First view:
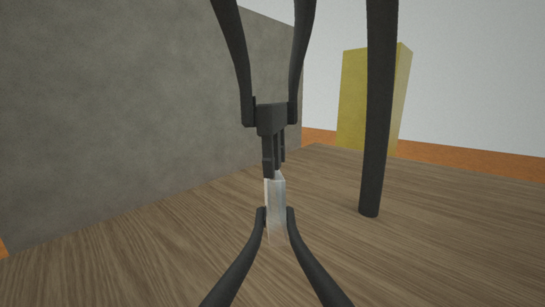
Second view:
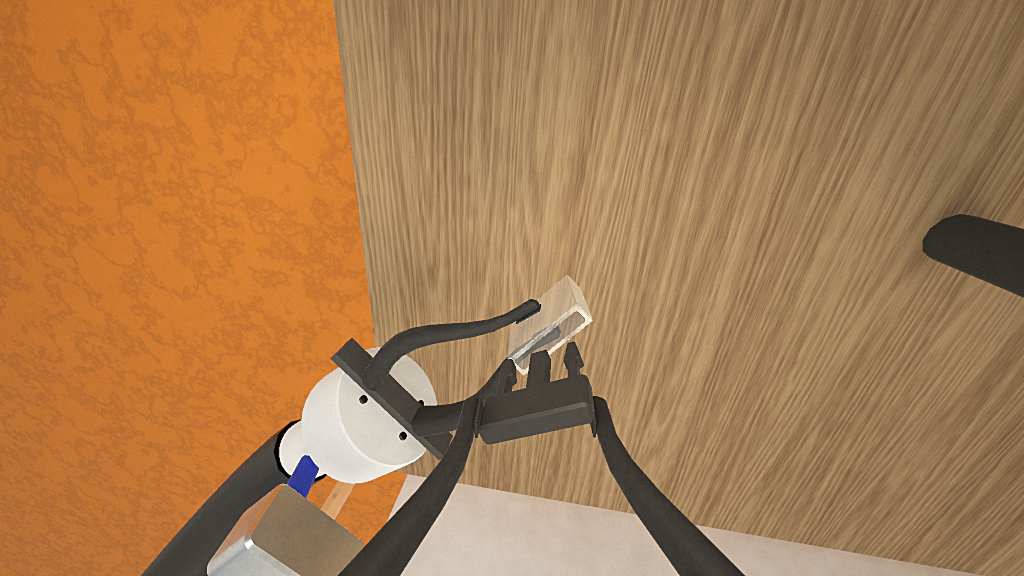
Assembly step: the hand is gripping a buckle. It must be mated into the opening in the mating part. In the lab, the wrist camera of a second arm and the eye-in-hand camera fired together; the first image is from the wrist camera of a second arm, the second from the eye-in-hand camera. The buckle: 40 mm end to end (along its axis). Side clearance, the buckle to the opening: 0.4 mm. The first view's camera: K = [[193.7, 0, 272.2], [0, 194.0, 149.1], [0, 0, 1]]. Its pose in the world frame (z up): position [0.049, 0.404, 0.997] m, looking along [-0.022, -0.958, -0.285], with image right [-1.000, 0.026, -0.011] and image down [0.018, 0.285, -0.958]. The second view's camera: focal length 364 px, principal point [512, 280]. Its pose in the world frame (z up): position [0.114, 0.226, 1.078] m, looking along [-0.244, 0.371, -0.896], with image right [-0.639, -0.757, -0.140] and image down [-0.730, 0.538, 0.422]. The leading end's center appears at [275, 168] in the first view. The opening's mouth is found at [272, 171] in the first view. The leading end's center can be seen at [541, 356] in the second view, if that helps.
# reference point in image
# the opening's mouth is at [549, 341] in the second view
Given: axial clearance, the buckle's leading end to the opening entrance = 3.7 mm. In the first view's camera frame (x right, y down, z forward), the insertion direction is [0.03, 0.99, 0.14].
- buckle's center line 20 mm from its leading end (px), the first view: [274, 137]
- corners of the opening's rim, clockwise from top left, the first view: [266, 166], [274, 165], [281, 179], [270, 180]
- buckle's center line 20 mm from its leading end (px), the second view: [538, 386]
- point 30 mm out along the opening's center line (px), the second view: [553, 382]
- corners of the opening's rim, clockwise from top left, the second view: [513, 361], [576, 310], [586, 320], [523, 370]
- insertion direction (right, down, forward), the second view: [0.04, -0.32, 0.95]
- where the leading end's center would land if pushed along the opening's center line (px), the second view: [540, 351]
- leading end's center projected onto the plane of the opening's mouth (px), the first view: [275, 174]

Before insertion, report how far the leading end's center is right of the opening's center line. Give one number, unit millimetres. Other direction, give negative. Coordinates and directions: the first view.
1.9

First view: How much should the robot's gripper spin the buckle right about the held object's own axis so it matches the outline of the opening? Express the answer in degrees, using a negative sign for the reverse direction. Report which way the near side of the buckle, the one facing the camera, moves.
21

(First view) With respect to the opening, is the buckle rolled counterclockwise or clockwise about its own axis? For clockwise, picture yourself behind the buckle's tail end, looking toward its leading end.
clockwise

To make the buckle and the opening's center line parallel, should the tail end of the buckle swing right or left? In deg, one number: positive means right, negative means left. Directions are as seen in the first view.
0

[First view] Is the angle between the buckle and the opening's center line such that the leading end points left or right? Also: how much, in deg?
0 deg

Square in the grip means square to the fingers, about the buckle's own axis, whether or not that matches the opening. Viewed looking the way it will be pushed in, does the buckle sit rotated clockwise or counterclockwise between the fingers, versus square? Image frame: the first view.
counterclockwise

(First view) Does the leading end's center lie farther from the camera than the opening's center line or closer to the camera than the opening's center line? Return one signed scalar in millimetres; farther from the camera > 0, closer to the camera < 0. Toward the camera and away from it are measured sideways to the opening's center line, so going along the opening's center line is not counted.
-6.0

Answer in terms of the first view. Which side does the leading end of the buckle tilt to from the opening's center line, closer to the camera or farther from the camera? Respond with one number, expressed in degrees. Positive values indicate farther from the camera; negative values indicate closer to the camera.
6

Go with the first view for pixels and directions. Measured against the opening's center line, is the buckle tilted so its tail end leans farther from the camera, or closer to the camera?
closer

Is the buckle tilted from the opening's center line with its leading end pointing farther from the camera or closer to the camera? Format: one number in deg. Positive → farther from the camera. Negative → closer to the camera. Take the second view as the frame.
-3

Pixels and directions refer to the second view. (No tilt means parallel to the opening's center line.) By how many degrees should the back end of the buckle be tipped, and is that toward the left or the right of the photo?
6°, toward the right.

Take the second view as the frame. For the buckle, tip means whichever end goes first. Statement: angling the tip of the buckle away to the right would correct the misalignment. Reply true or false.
false
